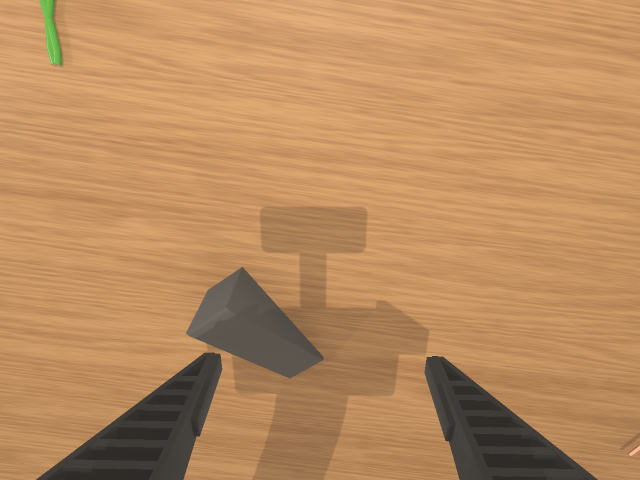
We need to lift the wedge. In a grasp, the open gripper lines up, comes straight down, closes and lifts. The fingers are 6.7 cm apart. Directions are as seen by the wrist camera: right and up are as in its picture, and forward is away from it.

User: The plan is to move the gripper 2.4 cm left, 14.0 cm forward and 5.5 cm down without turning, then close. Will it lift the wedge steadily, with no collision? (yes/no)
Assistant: no
